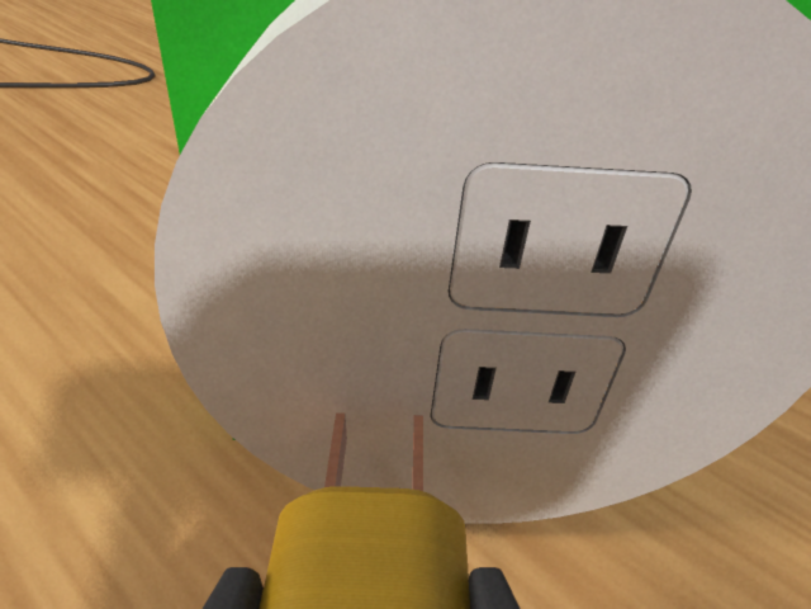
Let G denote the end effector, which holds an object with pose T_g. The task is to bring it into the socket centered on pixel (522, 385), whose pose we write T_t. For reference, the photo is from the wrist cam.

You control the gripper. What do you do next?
Roll the object 3° clockwise, as seen from its rear end. Shift the object 24 mm to the right and 4 mm toward the viewer. Then slide it straight in.
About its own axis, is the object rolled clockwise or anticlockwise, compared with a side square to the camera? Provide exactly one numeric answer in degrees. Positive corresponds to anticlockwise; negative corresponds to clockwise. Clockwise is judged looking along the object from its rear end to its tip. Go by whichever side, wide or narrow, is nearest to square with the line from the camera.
4
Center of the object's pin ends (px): (379, 425)
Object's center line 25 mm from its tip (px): (369, 571)
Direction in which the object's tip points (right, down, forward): [0.04, -0.61, 0.79]
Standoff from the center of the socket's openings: 3 mm
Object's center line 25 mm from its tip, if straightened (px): (373, 573)
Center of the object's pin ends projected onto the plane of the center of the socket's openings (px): (380, 412)
